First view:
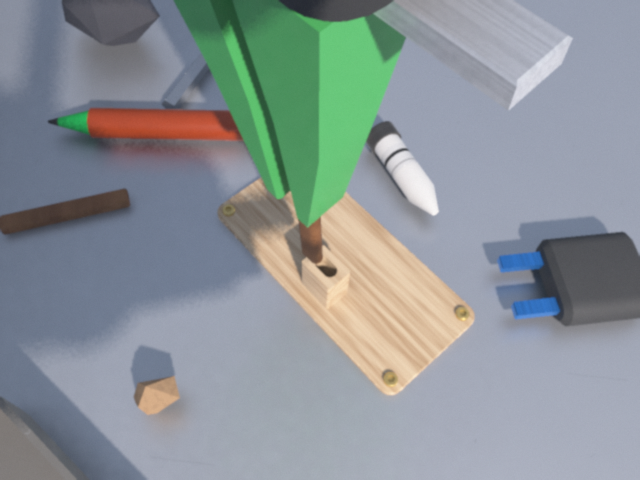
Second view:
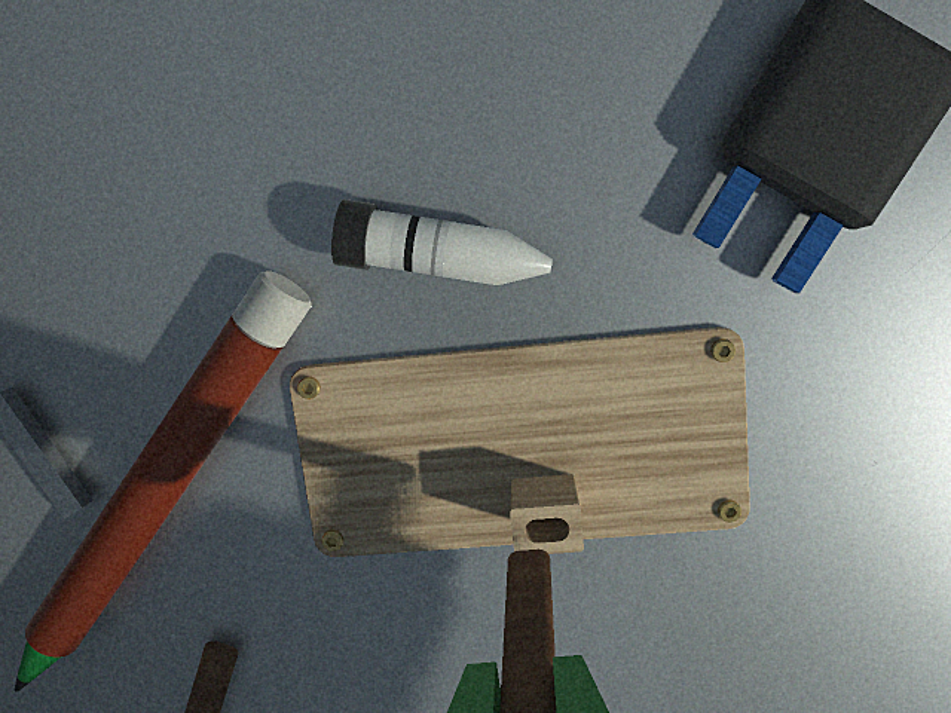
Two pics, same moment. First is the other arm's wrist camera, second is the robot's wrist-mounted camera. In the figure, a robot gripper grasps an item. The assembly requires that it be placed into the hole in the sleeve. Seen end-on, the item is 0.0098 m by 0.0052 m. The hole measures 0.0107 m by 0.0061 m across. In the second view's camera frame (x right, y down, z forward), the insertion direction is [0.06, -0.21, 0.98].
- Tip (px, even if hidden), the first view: (312, 254)
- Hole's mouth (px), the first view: (325, 266)
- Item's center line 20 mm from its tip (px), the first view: (310, 229)
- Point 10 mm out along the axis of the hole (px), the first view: (326, 254)
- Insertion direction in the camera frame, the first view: [-0.02, 0.50, 0.87]
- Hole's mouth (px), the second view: (547, 530)
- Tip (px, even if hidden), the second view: (528, 558)
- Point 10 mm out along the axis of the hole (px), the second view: (548, 549)
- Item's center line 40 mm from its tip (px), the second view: (528, 672)
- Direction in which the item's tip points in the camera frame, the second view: [0.07, -0.26, 0.96]
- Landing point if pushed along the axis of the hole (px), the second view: (528, 544)
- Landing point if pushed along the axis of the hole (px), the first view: (312, 263)
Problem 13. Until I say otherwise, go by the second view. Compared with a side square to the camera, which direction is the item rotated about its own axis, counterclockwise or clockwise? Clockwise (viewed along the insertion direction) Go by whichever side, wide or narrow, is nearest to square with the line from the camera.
Counterclockwise
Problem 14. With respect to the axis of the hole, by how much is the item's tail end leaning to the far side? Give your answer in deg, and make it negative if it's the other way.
+2.9
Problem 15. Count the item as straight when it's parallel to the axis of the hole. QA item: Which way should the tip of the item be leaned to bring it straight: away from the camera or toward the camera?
The tip should be leaned 2.9° away from the camera.
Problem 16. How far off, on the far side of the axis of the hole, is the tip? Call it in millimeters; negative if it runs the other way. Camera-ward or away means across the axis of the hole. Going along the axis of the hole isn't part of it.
+3.4
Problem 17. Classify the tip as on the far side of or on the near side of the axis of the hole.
Far side
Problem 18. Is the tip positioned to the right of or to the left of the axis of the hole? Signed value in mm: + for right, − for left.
-4.6
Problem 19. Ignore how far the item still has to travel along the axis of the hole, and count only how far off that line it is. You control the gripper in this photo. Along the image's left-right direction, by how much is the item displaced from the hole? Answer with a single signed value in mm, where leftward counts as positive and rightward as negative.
+4.6 mm
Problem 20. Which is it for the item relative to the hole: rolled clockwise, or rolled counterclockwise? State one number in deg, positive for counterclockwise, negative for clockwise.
+1.3
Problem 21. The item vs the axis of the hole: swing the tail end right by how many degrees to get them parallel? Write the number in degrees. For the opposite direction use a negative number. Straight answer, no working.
+0.7
